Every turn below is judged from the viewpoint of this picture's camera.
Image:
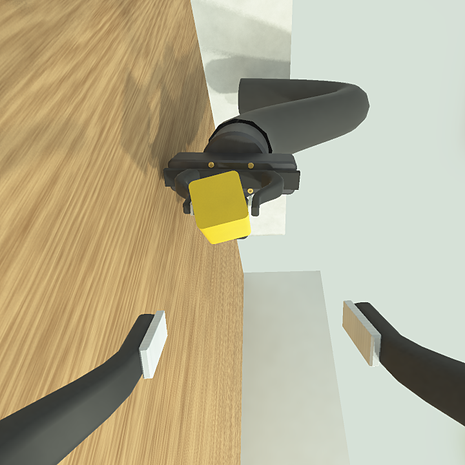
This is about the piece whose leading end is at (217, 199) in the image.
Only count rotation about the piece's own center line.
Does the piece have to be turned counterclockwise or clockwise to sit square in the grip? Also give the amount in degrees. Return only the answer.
clockwise, 17°
